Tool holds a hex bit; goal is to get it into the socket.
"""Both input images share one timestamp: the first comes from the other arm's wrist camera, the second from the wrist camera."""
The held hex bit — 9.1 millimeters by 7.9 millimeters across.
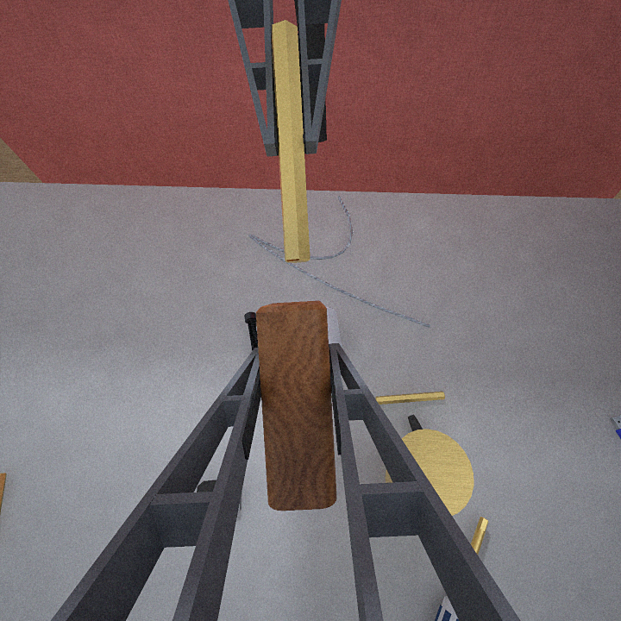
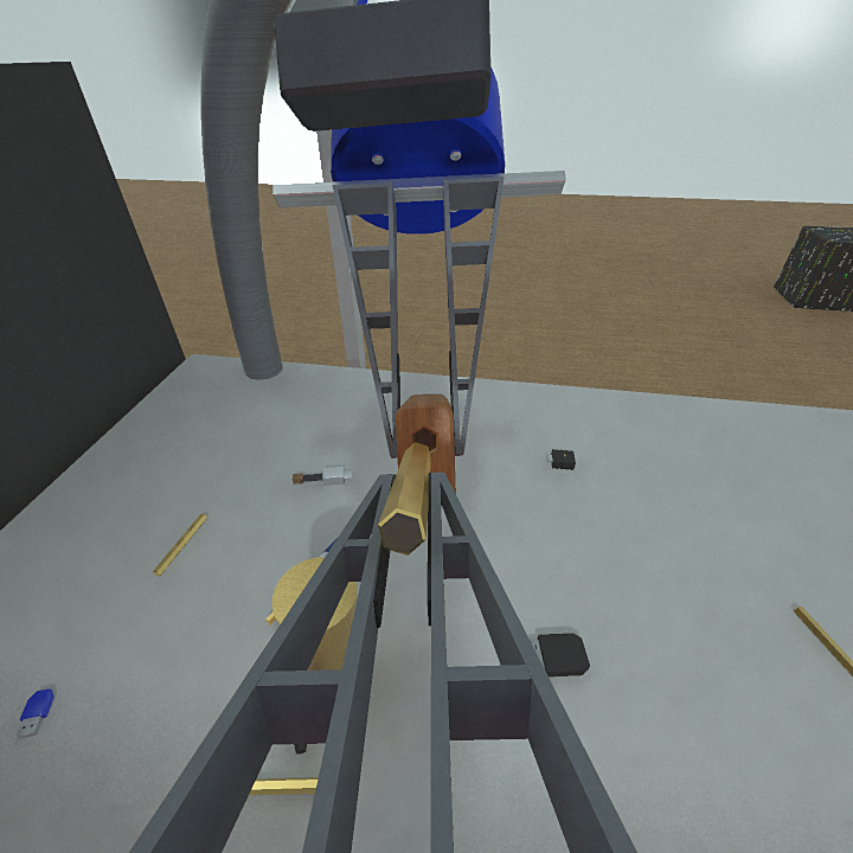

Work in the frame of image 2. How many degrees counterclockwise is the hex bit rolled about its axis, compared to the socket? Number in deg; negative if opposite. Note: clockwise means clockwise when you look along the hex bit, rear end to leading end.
+10
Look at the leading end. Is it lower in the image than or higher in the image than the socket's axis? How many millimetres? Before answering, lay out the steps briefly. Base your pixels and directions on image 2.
Leading end at x=418, y=454, socket at x=424, y=441
Gap along the axis ≈ 13.9 mm
Pushed straight in, it lands at x=419, y=447
Its miss has a component of 6.3 px down in the image
Scale that way ≈ 2.68 px/mm
Offset = 6.3 / 2.68 = 2.4 mm
Final answer: 2.4 mm lower
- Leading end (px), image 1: x=297, y=261
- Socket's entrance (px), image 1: x=293, y=303
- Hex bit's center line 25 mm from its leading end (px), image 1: x=293, y=185
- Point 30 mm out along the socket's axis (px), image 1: x=288, y=211
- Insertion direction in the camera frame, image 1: [0.06, 1.00, 0.05]
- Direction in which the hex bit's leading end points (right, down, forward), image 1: [0.06, 1.00, 0.05]
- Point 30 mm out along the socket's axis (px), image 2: x=421, y=457
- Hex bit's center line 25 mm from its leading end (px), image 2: x=414, y=471
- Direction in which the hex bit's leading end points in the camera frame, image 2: [0.02, -0.12, 0.99]
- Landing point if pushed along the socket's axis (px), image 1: x=299, y=303
